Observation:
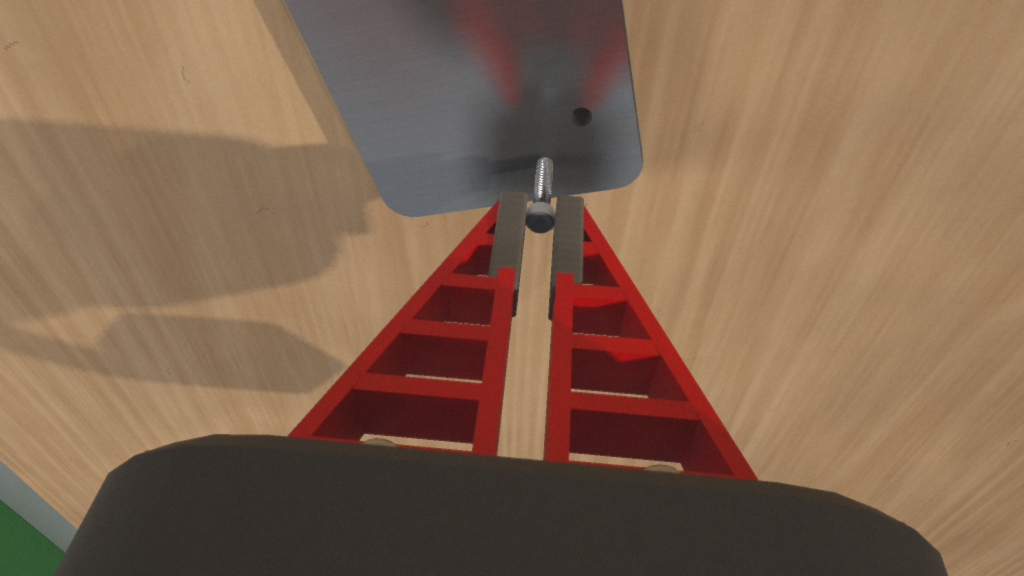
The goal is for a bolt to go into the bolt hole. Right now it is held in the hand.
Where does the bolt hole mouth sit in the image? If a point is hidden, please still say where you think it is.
(581, 117)

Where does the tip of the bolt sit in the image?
(545, 164)

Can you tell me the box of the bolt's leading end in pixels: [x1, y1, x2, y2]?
[536, 157, 553, 171]

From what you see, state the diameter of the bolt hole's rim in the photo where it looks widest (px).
22

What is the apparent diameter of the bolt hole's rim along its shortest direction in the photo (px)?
19

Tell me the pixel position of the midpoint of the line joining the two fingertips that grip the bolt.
(541, 210)

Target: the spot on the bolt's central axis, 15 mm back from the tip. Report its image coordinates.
(541, 203)

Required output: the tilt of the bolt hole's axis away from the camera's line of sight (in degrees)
32.7

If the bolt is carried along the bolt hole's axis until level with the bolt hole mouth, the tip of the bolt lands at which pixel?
(545, 158)

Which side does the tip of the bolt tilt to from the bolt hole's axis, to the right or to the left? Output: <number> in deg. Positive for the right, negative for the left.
-0.1

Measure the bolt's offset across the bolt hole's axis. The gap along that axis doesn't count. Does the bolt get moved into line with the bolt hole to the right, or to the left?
right

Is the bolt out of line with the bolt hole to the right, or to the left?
left

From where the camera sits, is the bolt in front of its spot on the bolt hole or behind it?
behind

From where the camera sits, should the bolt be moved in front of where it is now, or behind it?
in front

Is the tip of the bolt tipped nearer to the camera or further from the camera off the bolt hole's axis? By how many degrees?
1.3° further

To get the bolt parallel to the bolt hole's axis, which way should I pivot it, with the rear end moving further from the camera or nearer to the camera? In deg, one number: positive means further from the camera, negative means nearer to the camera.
+1.3
